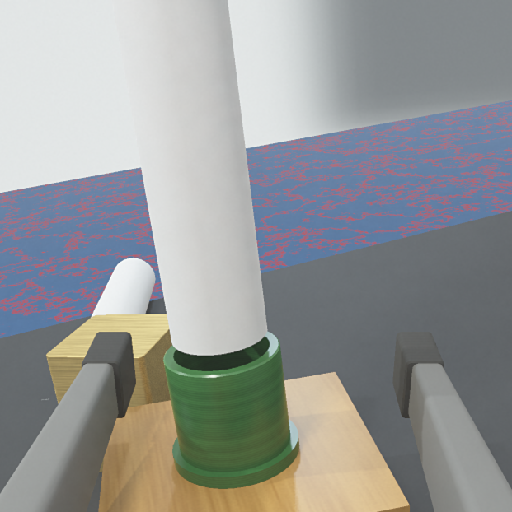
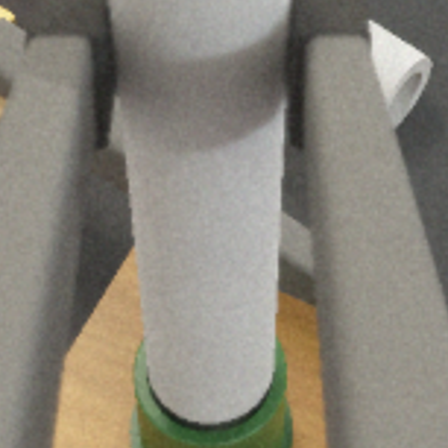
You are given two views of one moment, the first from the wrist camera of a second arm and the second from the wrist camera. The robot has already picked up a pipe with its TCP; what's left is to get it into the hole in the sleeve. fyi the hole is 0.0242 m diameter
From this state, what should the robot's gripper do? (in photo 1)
It's lined up and straight, so slide it straight in.
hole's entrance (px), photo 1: [221, 349]
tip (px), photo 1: [219, 334]
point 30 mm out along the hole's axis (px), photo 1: [204, 233]
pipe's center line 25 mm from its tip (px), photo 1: [205, 237]
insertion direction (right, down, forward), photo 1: [0.11, 0.92, 0.37]
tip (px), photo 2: [210, 362]
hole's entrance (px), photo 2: [210, 370]
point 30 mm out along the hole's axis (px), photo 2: [208, 295]
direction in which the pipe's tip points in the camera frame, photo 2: [0.00, 0.65, 0.76]
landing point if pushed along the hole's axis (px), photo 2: [210, 371]
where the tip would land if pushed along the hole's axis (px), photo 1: [221, 348]
